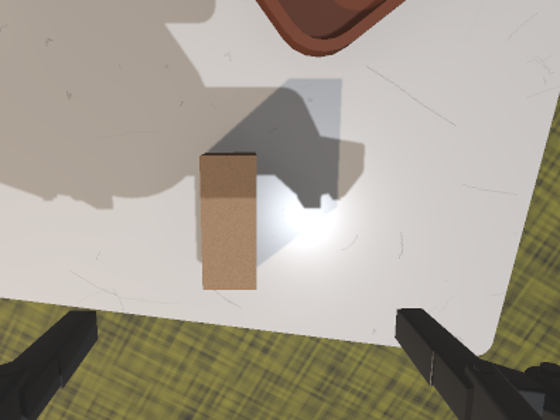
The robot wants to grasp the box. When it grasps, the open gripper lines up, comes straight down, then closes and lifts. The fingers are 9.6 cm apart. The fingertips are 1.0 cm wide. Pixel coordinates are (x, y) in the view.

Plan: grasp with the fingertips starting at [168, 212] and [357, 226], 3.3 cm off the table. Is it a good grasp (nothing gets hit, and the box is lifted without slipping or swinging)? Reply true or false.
true
